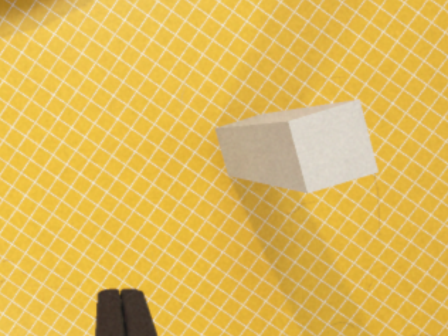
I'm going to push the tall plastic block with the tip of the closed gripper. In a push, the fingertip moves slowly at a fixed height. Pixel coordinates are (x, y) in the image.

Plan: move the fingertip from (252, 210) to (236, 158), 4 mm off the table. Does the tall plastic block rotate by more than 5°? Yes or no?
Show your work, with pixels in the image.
In the image, it goes mostly up.
The center of mass is at (279, 145). Projected to the push's height, it's at (246, 145).
The push's line passes left of the center of mass.
Pushing up, left of the center of mass, turns it clockwise.
Answer: Yes
